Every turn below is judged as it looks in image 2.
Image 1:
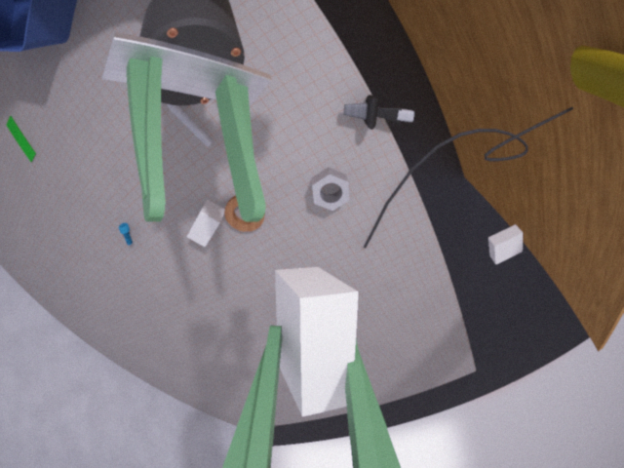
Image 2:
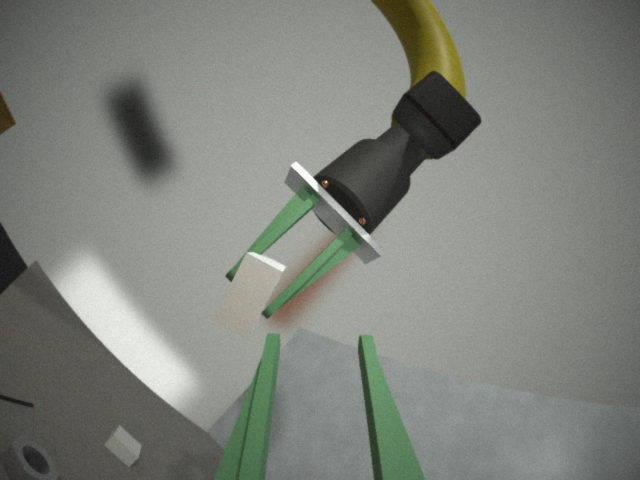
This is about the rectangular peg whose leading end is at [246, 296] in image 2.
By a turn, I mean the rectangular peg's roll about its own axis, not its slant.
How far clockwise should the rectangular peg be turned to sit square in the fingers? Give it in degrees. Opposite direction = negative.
+18

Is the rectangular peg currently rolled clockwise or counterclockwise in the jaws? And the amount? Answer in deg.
Counterclockwise, 18 degrees
